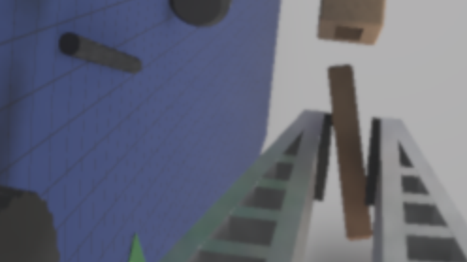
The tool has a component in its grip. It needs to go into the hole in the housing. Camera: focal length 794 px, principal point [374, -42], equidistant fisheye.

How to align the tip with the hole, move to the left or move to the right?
Right
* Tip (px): [339, 69]
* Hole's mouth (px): [348, 33]
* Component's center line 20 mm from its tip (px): [351, 175]
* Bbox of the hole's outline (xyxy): [333, 25, 364, 41]
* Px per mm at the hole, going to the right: 5.3
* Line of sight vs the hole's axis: 77.5°
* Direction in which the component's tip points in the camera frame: [-0.12, -0.94, 0.31]
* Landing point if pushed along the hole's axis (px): [343, 33]
